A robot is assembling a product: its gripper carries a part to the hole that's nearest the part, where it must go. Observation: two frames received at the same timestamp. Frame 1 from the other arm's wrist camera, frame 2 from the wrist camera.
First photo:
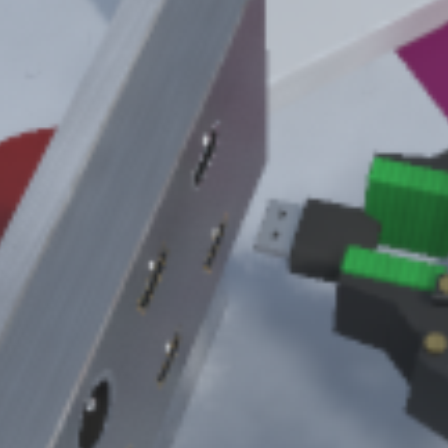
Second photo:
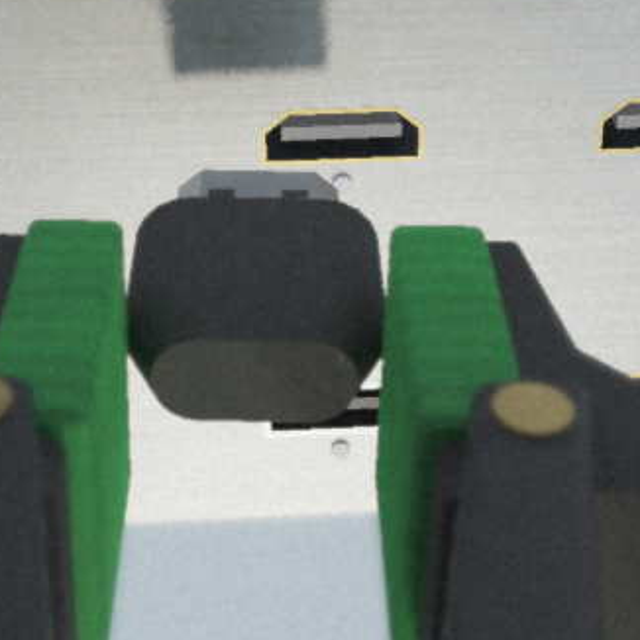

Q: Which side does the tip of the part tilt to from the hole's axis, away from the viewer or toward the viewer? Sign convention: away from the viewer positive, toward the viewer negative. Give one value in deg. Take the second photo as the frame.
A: 0

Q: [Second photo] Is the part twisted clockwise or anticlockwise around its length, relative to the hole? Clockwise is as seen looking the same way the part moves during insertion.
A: Clockwise

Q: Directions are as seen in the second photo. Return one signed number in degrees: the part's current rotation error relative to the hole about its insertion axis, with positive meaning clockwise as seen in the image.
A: 2

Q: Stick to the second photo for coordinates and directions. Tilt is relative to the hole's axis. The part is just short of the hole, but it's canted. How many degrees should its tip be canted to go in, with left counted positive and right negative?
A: +3°

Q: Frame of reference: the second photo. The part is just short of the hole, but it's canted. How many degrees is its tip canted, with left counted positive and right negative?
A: -3°

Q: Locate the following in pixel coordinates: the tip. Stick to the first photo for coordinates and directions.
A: (261, 227)

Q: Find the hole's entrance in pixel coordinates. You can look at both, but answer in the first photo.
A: (215, 246)

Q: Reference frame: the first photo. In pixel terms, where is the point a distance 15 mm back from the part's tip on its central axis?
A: (322, 240)

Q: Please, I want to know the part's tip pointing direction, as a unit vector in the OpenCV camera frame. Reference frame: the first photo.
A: [-0.96, -0.24, 0.12]

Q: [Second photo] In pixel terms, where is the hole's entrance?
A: (342, 136)

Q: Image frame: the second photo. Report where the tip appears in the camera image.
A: (258, 191)

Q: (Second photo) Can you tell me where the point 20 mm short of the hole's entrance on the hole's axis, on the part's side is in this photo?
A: (364, 248)

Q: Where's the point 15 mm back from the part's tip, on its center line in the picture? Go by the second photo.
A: (256, 285)

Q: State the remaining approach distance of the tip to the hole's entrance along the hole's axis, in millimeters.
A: 8.9 mm

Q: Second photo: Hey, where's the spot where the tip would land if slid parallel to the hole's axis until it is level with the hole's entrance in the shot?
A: (254, 144)

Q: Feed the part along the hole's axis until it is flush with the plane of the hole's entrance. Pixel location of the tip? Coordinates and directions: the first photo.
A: (226, 217)

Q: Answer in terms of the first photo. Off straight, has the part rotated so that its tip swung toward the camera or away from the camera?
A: Toward the camera

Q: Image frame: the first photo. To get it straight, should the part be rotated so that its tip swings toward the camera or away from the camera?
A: Away from the camera
